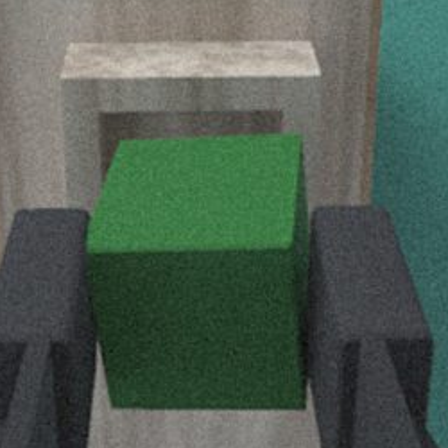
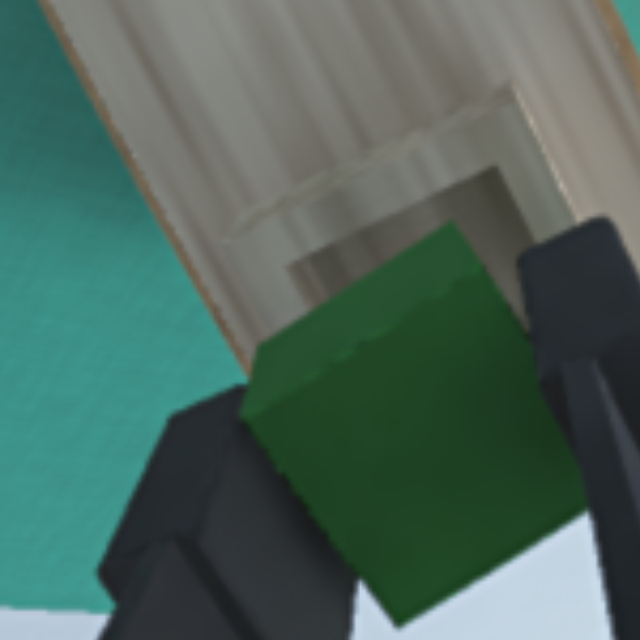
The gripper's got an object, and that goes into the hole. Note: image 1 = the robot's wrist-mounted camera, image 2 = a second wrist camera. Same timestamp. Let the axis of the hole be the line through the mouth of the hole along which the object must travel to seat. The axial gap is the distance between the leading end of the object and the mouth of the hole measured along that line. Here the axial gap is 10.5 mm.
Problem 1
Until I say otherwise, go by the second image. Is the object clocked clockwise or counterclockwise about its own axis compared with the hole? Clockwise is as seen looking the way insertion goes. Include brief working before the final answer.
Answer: Across its leading end, its midline runs from (324, 434) to (510, 315)
Matched to the hole, that would run from (318, 425) to (516, 324)
So it's rolled about 6° counterclockwise
Answer: Counterclockwise

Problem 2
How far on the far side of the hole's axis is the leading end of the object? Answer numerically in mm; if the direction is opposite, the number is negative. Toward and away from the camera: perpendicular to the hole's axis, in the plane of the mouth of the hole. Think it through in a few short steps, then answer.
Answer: The second image: leading end at (417, 375), hole at (442, 316)
The first image: leading end at (219, 213), hole at (191, 193)
Let g be the gap along the axis, d the offset away from the second image's camera, and s the offset to the right in the second image
s ≈ -2.9 mm
In the second image it looks 7.0 mm out along the axis: 0.35 g + 0.94 d + 0.02 s = 7.0
In the first image it looks 3.1 mm out along the axis: 0.46 g - 0.78 d - 0.42 s = 3.1
Solving: g = 10.3 mm, d = 3.7 mm
Answer: 3.7

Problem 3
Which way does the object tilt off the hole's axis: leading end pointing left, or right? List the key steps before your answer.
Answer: Leading end at (417, 375)
20 mm back along its center line: (430, 426)
If it were straight, that would be at (413, 450)
The difference has a component of 16.4 px right
At about 9.68 px/mm, that's 16.4 / 9.68 = 1.7 mm
Its back end leans asin(1.7 / 20) = 5° that way, so its leading end points left
Answer: Left

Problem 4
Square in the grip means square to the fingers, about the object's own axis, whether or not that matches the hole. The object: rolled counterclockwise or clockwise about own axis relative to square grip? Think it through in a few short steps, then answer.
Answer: Across its leading end, its midline runs from (324, 434) to (510, 315)
Square in the fingers, that would run from (318, 424) to (516, 325)
So it's rolled about 6° counterclockwise
Answer: Counterclockwise

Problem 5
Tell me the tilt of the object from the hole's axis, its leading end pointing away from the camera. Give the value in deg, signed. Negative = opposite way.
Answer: 8

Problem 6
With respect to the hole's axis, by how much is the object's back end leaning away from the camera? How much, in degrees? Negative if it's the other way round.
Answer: -8
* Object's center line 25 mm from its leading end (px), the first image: (199, 311)
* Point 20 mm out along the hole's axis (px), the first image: (192, 255)
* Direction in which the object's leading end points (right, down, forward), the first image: [0.14, -0.48, 0.87]
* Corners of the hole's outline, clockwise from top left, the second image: (283, 266), (496, 163), (596, 363), (391, 456)
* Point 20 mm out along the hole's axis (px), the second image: (442, 379)
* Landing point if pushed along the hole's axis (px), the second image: (418, 343)
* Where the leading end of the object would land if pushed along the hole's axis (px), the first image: (217, 182)
